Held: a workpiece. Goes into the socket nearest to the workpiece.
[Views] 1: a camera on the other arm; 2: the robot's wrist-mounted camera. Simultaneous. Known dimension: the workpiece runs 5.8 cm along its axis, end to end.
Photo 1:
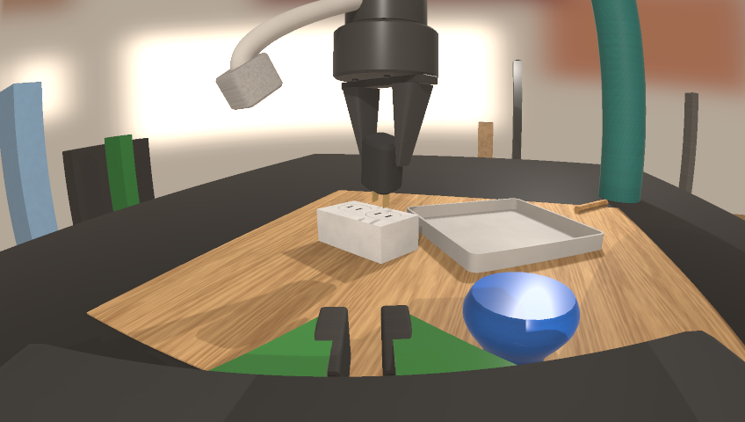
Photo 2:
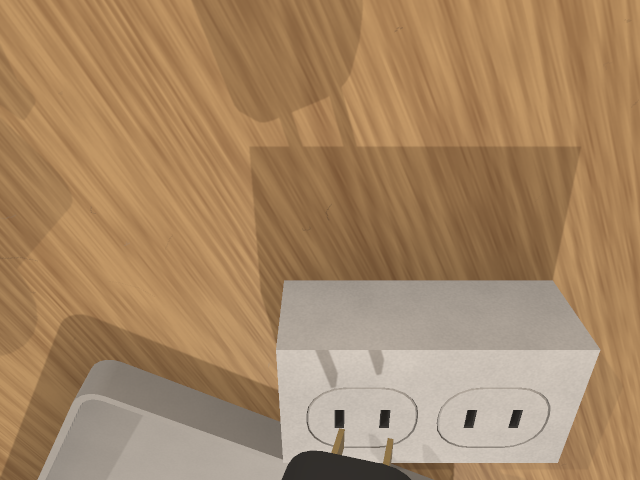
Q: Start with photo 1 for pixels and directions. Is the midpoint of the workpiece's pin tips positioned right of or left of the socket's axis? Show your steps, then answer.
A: Leading end at x=380, y=204, socket at x=383, y=214
Gap along the axis ≈ 9.9 mm
Pushed straight in, it lands at x=380, y=215
Its miss has a component of 2.7 px left
Scale that way ≈ 1.19 px/mm
Offset = 2.7 / 1.19 = 2.3 mm
Answer: Left

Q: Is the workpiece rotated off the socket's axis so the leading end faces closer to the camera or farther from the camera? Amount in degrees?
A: Farther, 17°

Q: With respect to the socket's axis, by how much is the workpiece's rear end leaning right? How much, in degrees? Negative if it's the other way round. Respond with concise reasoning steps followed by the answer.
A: Leading end at x=380, y=204
50 mm back along its center line: x=382, y=148
If it were straight, that would be at x=379, y=144
The difference has a component of 3.6 px right
At about 1.26 px/mm, that's 3.6 / 1.26 = 2.9 mm
Its rear end leans asin(2.9 / 50) = 3° that way, so its leading end points left
Answer: +3

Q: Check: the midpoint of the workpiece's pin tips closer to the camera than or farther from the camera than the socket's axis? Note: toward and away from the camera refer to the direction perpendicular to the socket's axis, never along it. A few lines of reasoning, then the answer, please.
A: Photo 1: leading end at x=380, y=204, socket at x=383, y=214
Photo 2: leading end at x=365, y=442, socket at x=362, y=419
Let g be the gap along the axis, d the offset away from photo 1's camera, and s the offset to the right in photo 1
s ≈ -2.3 mm
In photo 1 it looks 9.0 mm out along the axis: 0.97 g + 0.26 d = 9.0
In photo 2 it looks 0.4 mm across the axis (right is positive): 0.63 d - 0.77 s = 0.4
Solving: g = 9.9 mm, d = -2.2 mm
Answer: Closer
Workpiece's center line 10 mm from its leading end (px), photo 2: x=358, y=471
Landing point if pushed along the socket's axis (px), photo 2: x=363, y=411

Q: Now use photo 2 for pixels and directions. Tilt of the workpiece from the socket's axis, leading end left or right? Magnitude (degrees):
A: Right, 14°

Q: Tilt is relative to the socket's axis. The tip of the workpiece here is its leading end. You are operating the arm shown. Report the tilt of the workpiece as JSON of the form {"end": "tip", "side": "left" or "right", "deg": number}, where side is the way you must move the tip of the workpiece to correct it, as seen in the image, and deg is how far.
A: {"end": "tip", "side": "left", "deg": 14}

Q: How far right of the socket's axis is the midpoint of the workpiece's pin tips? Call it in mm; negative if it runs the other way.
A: +0.5

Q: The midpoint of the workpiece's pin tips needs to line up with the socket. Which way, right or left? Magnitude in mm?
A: Left, 0.5 mm
